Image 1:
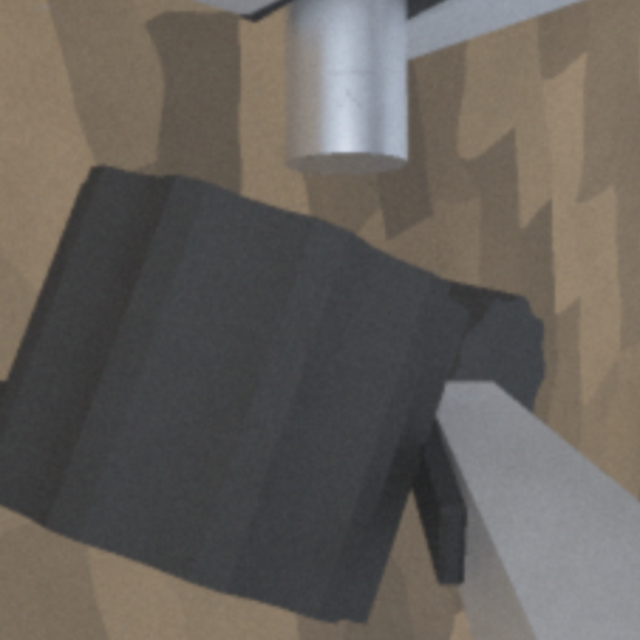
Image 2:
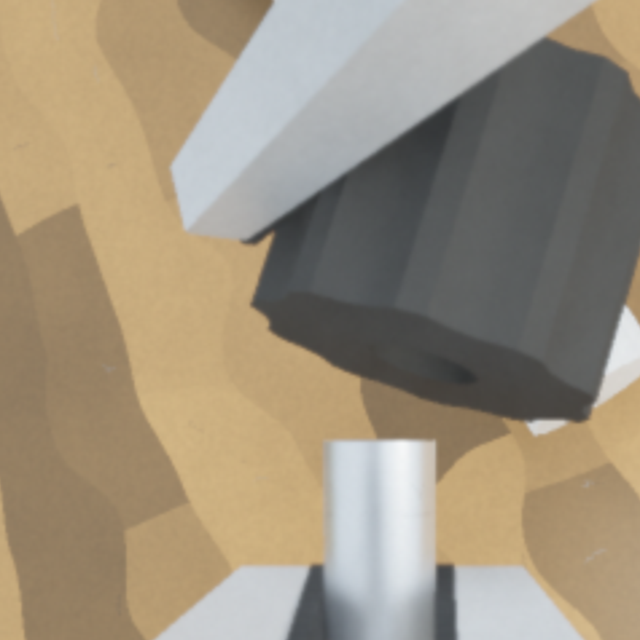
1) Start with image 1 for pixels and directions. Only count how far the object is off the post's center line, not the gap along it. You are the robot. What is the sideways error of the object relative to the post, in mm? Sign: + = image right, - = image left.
-5.2 mm
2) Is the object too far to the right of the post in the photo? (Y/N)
N
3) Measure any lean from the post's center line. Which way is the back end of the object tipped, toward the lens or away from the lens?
Toward the lens
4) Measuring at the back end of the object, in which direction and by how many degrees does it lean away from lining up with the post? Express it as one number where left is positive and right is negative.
+19°
